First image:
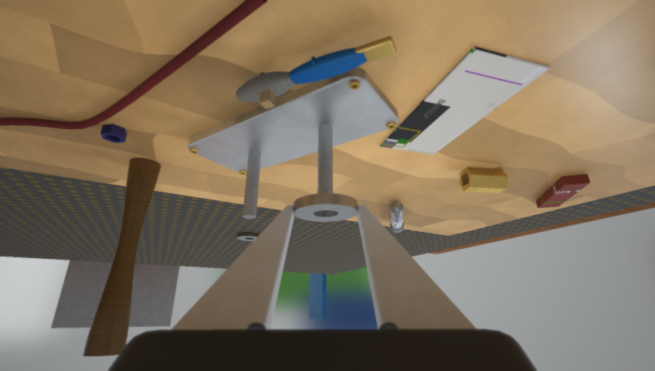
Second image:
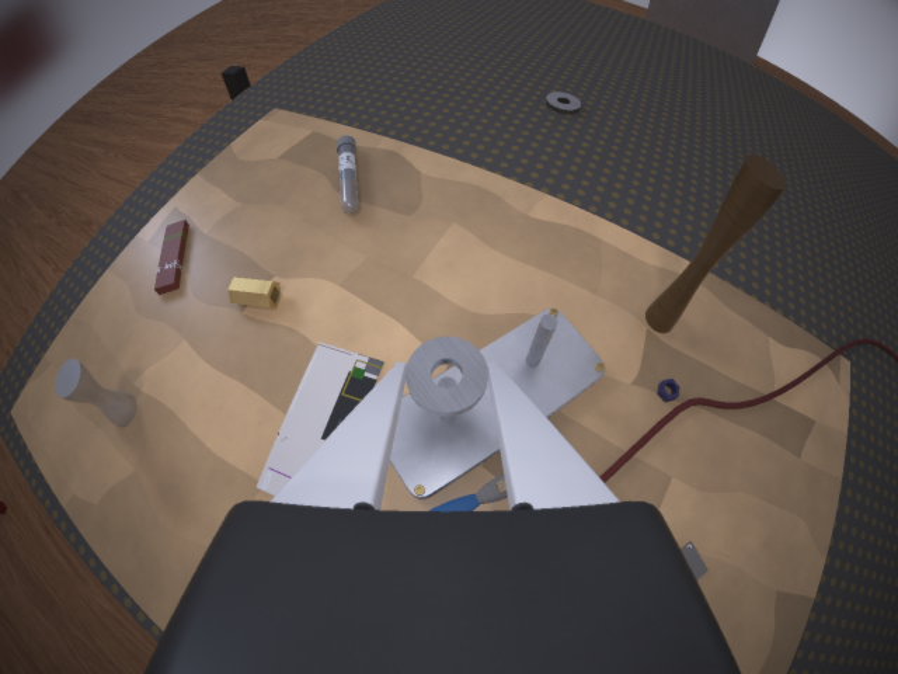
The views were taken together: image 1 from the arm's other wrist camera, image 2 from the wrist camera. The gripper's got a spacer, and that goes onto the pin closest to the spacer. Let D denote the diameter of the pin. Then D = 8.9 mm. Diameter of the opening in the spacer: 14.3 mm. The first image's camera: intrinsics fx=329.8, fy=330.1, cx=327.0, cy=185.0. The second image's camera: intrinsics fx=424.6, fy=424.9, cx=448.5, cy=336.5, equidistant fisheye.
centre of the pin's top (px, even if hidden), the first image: (325,200)
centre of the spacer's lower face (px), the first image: (325,203)
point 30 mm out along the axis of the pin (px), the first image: (325,253)
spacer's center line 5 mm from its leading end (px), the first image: (325,211)
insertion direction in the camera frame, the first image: [0.00, -0.93, 0.36]
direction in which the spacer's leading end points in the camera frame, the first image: [-0.02, -0.94, 0.35]
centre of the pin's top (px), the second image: (447,385)
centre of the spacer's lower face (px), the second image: (446,378)
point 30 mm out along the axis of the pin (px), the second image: (446,358)
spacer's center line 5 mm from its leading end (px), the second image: (446,374)
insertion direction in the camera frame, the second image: [0.00, 0.45, 0.89]
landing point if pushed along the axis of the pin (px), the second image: (447,378)
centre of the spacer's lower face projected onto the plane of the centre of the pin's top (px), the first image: (325,202)

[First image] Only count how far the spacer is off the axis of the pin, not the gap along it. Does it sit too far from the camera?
Yes.

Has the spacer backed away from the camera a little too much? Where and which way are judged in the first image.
Yes
